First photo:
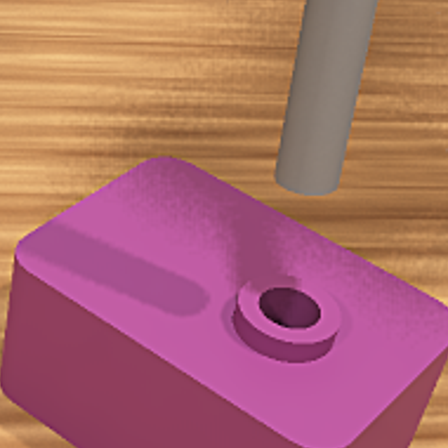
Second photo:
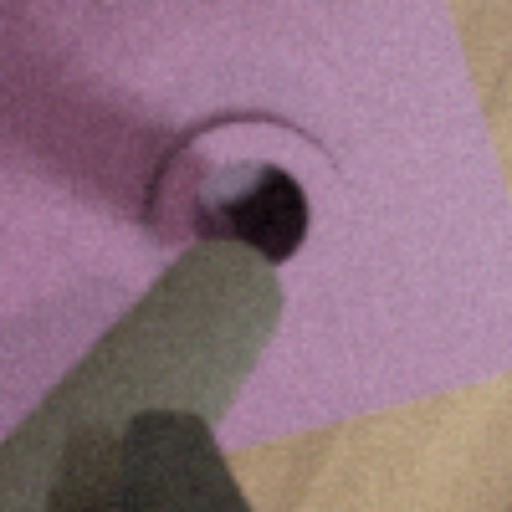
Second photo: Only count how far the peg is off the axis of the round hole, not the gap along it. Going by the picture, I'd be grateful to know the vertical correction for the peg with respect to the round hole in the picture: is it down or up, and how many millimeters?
Up, 3 mm
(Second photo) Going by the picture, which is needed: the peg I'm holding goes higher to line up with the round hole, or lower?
higher
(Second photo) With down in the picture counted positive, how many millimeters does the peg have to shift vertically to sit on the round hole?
-3 mm
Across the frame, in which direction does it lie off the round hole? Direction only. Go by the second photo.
left
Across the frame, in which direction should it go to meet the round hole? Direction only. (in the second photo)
right
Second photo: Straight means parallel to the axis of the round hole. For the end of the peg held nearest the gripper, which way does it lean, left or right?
left
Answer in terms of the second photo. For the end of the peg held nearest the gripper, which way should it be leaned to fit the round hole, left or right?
right
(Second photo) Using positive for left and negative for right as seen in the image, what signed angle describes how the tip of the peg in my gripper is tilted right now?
-7°
